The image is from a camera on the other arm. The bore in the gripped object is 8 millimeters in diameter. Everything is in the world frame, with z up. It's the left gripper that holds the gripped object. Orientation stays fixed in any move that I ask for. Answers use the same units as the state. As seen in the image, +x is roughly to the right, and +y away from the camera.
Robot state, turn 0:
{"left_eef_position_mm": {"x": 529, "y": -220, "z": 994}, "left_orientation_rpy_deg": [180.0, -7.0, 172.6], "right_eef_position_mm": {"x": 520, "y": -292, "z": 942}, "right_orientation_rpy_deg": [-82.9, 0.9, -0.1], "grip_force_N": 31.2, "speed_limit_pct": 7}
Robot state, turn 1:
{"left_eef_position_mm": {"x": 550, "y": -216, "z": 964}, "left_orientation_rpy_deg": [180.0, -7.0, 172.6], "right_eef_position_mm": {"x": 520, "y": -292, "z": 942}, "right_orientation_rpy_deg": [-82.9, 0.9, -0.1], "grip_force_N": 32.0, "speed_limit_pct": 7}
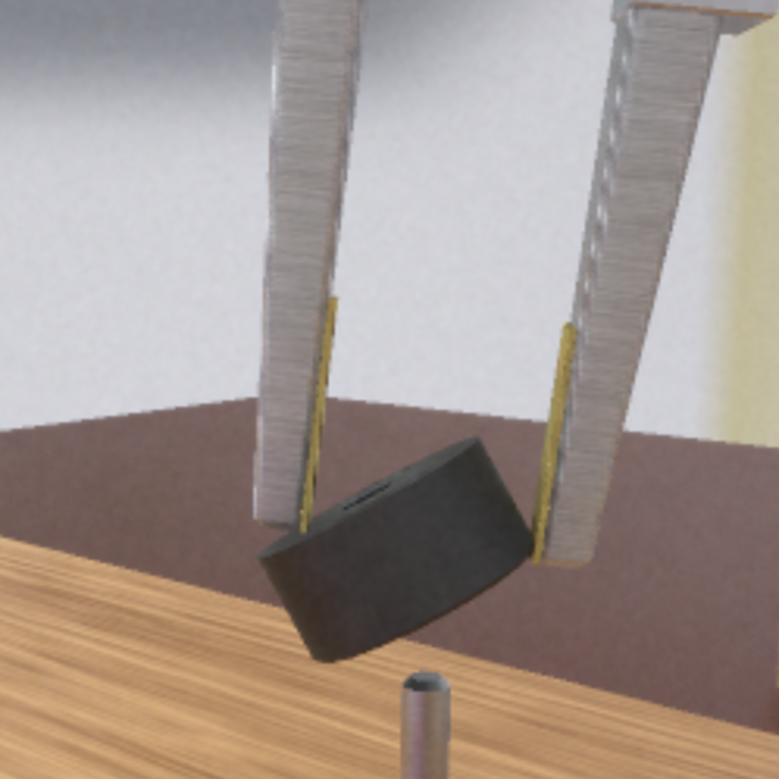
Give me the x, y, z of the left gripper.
{"x": 550, "y": -216, "z": 964}

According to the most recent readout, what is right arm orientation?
[-82.9, 0.9, -0.1]
